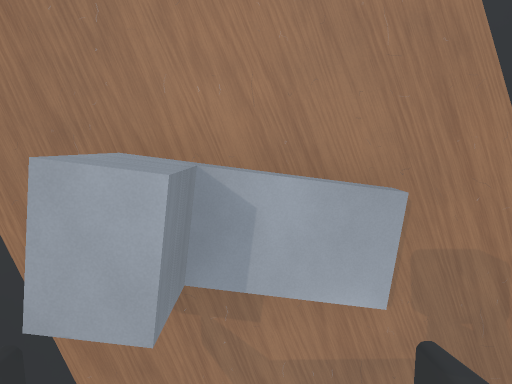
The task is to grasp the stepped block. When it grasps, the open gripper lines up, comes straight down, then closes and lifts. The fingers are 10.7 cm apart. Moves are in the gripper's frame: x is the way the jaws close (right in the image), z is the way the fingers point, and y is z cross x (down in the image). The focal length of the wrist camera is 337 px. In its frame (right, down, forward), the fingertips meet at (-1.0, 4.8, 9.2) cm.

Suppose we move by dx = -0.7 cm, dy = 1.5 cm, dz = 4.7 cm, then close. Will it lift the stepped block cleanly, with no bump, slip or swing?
No.

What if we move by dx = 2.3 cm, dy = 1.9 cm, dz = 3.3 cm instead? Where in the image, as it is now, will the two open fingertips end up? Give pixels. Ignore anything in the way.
(149, 356) and (431, 354)

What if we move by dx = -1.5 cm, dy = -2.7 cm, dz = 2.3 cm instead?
(19, 248) and (342, 245)

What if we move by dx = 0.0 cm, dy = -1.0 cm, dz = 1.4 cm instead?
(50, 309) and (396, 305)

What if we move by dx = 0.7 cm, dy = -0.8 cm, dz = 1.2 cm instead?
(71, 320) and (419, 316)
